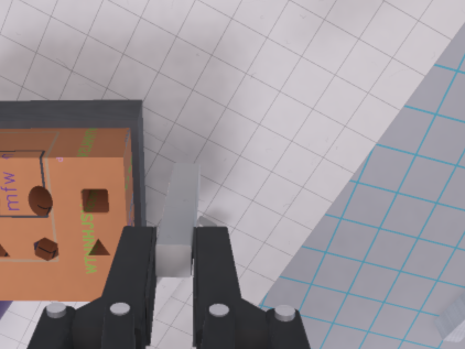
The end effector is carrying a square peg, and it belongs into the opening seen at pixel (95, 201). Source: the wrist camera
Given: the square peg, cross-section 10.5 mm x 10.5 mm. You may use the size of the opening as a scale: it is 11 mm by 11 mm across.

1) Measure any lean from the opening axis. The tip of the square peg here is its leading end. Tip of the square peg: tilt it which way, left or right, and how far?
3° to the left
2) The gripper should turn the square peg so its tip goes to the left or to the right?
So the tip goes to the left.
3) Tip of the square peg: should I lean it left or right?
Left.
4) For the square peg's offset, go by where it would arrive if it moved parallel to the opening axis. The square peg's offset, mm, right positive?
34.6 mm
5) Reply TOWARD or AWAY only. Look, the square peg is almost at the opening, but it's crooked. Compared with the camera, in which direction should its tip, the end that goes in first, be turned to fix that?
TOWARD
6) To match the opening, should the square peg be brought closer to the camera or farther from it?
Farther
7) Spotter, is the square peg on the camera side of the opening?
Yes
